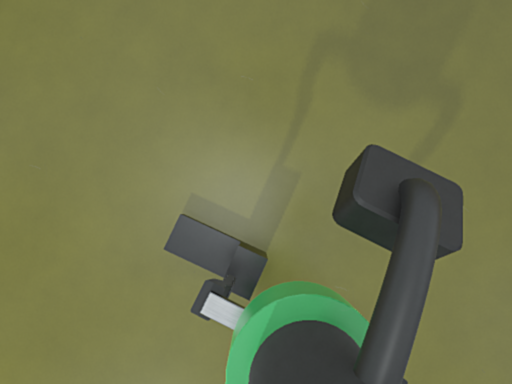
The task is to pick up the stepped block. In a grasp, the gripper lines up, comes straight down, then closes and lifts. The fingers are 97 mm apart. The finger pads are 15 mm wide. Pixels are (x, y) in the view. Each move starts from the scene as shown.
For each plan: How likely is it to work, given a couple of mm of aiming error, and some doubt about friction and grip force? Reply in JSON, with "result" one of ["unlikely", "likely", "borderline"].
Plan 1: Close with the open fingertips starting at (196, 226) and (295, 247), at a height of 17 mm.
{"result": "unlikely"}
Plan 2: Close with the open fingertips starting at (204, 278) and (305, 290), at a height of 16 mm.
{"result": "likely"}
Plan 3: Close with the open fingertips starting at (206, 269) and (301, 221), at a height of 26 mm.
{"result": "unlikely"}
